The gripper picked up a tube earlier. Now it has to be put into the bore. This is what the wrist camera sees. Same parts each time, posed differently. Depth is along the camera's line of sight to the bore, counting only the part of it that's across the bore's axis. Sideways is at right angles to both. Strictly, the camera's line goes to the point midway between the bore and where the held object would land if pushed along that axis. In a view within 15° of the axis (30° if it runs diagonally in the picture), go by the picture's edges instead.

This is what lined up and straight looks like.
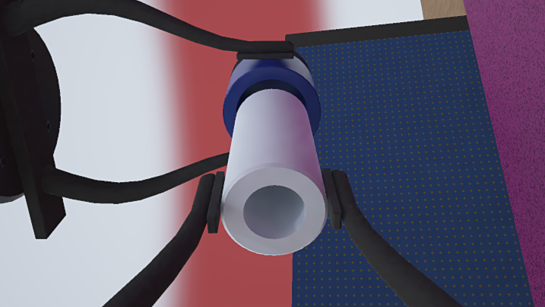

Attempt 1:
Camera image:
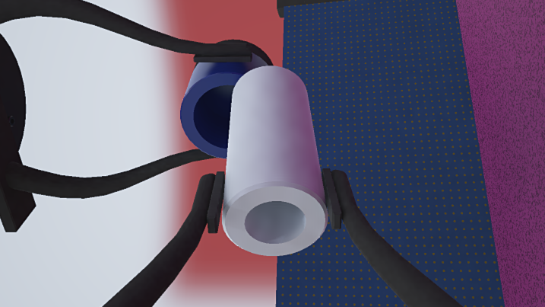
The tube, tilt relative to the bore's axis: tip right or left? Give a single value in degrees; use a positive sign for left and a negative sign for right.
+1

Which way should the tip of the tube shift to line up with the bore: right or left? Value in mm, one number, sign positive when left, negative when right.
+14.7

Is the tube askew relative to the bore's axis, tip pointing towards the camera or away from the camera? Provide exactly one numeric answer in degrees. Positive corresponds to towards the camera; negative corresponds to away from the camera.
+7
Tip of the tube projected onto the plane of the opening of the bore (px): [269, 87]

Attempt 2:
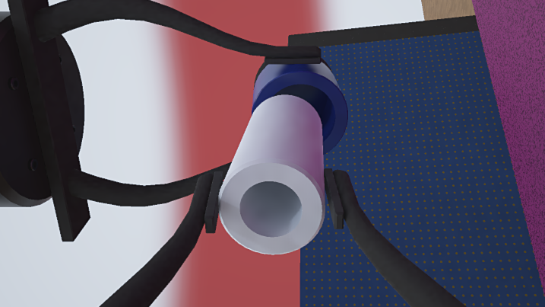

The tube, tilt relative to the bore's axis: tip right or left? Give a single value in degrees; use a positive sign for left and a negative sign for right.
-5

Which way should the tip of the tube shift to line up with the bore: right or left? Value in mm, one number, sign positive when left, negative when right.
-6.1

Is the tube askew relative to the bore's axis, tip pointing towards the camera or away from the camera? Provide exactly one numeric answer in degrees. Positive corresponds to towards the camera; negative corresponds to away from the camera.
-4
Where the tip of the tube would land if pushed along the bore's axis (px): [284, 118]

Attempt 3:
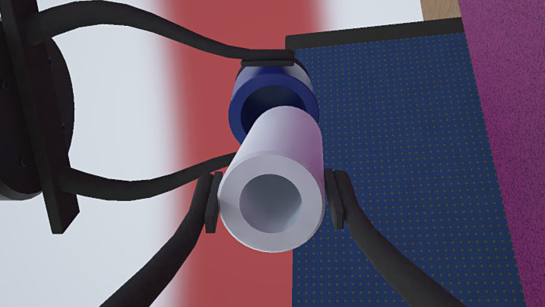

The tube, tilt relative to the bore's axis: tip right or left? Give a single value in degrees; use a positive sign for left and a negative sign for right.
-5

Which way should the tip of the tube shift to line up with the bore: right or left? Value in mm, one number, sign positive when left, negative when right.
+4.1

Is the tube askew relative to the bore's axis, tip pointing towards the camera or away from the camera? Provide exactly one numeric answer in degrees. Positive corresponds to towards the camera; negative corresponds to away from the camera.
-9
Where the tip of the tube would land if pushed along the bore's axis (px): [283, 118]

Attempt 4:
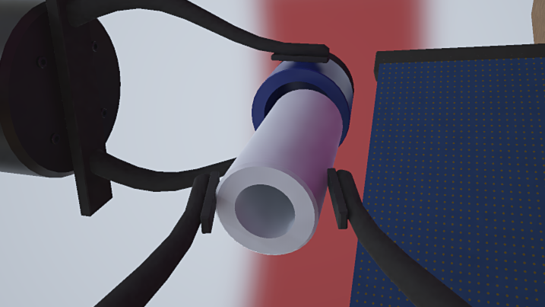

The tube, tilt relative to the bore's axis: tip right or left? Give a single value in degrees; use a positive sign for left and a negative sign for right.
-1

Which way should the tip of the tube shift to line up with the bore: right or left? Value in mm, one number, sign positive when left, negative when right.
+3.2

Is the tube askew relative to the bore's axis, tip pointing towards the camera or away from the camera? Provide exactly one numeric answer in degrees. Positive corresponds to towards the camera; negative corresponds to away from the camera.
+3
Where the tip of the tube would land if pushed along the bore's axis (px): [308, 117]
